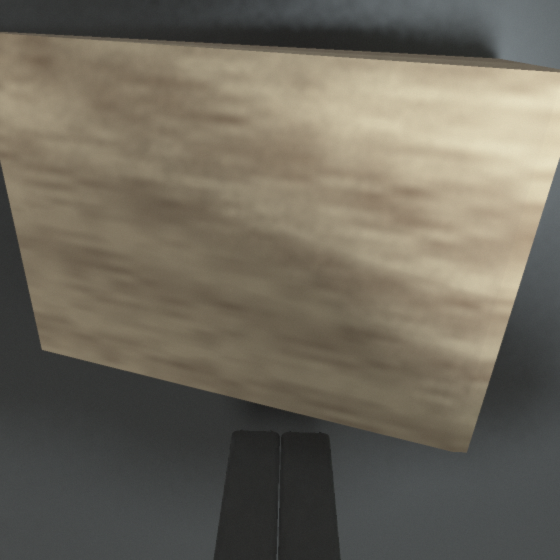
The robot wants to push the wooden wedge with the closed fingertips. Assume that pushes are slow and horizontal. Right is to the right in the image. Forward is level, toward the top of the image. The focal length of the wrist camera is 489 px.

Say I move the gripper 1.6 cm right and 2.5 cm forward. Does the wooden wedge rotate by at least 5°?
Yes.
